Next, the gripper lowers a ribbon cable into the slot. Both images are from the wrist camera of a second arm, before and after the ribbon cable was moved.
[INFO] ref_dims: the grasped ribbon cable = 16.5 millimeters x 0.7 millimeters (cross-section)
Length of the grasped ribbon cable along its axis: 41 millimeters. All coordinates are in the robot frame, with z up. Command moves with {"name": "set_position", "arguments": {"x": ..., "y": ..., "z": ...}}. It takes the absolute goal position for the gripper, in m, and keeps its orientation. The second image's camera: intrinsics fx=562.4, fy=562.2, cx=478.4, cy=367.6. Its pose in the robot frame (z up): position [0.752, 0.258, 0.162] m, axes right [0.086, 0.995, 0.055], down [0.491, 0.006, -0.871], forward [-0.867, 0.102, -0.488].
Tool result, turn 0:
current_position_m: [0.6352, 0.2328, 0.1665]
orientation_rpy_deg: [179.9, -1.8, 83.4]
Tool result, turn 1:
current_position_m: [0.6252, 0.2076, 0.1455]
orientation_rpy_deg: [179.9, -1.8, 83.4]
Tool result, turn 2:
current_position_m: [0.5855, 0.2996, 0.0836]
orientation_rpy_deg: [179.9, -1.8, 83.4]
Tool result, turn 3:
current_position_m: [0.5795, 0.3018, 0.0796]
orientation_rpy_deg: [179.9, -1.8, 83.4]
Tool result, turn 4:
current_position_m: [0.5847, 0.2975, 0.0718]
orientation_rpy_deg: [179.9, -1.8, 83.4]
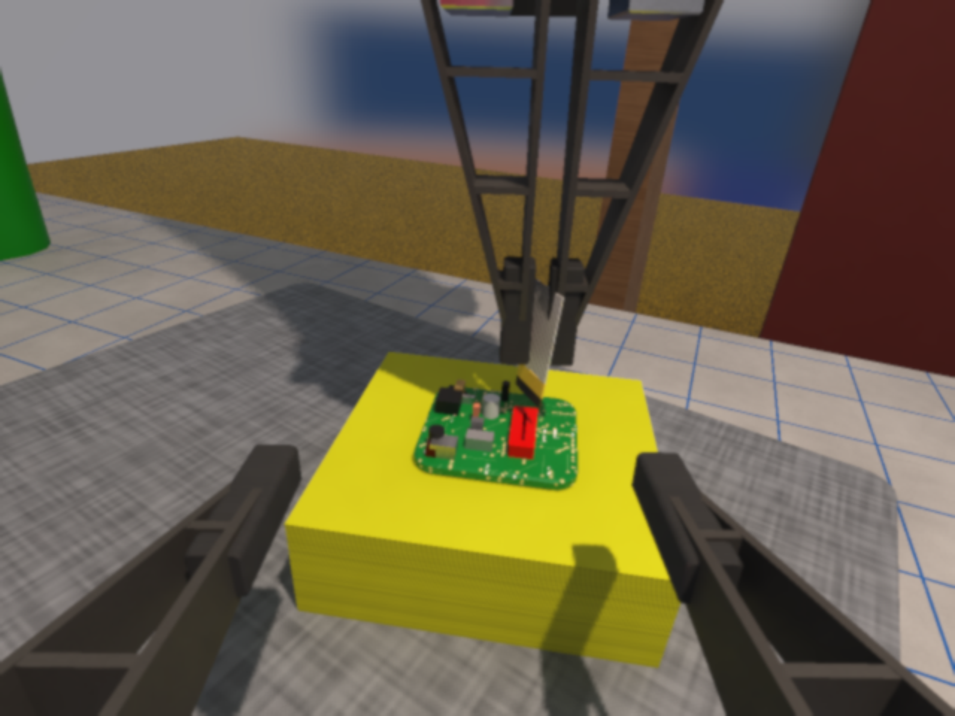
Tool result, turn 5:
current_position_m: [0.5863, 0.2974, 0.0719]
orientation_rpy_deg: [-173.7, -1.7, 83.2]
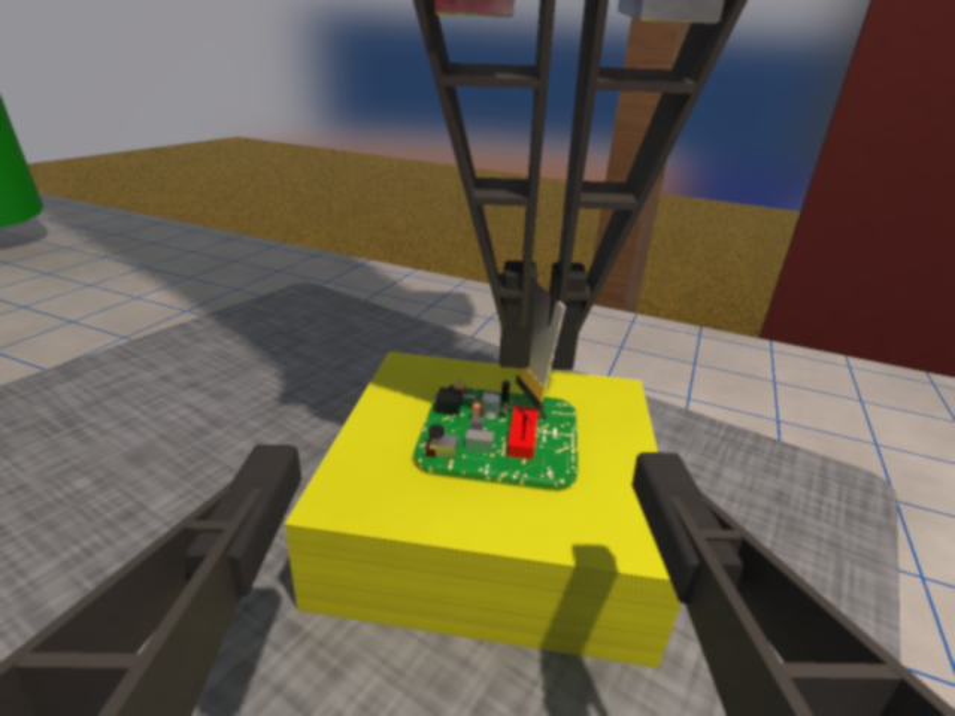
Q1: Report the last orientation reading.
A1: [-173.7, -1.7, 83.2]
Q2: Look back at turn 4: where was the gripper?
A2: [0.5847, 0.2975, 0.0718]
